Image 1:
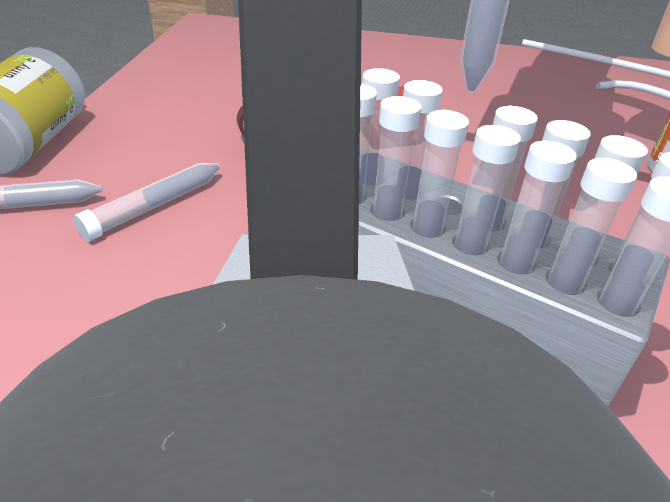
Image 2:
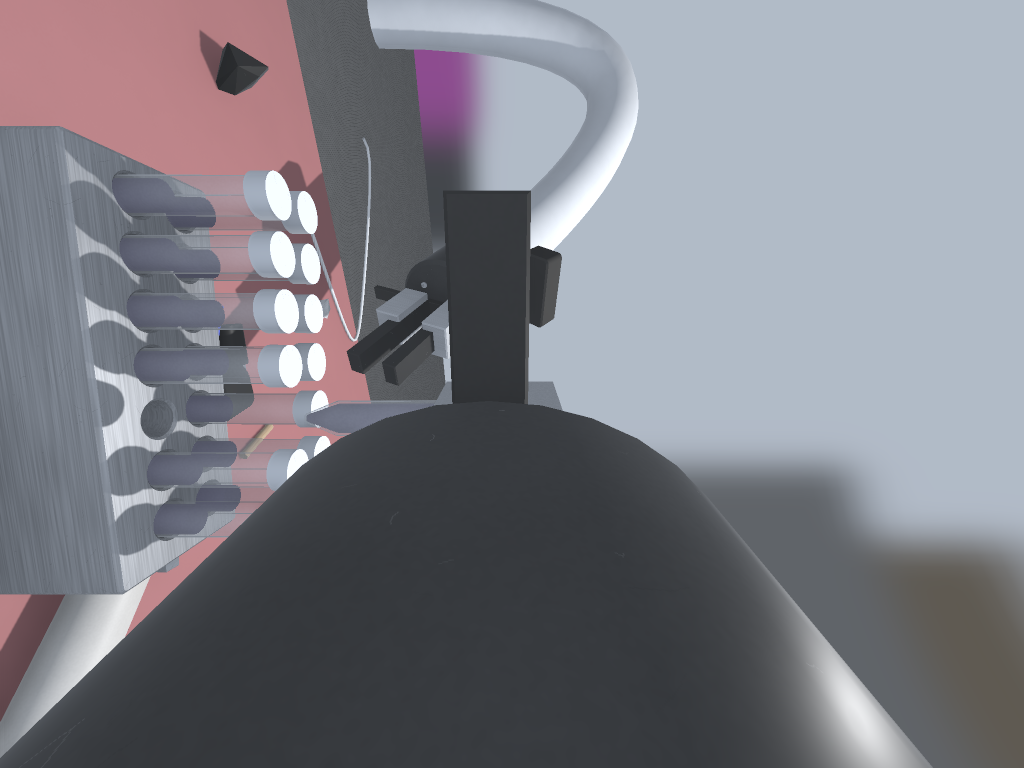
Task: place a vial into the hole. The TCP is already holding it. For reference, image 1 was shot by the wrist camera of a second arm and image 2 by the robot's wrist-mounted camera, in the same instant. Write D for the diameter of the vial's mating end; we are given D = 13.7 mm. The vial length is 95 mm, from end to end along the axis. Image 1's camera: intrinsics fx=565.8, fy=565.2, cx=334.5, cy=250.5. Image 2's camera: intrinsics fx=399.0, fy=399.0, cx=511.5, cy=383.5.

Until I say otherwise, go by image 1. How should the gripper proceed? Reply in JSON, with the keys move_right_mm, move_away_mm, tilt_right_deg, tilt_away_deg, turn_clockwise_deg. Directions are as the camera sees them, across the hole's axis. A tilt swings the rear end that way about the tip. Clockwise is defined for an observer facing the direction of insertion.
{"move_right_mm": -0.2, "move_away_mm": 0.3, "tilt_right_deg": 0, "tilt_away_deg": 0, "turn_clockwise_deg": 0}
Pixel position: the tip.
(470, 91)
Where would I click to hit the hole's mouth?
(447, 204)
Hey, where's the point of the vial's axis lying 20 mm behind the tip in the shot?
(481, 42)
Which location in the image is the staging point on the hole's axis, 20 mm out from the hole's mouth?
(454, 168)
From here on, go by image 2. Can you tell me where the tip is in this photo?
(306, 418)
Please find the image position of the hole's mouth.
(160, 418)
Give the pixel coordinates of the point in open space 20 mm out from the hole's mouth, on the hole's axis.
(211, 418)
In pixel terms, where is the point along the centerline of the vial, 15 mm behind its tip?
(344, 418)
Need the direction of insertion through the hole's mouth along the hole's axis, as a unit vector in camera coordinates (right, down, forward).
[-1.00, 0.00, 0.00]
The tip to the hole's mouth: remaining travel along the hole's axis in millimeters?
57 mm
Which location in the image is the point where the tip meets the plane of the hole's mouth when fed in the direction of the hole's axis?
(160, 417)
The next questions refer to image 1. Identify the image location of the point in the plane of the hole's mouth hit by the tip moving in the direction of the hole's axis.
(447, 205)
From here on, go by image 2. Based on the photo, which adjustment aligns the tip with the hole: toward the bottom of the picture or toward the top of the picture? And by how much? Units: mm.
0 mm
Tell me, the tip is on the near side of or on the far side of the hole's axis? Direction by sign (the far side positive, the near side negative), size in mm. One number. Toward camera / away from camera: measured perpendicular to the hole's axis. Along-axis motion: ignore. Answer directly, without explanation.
0
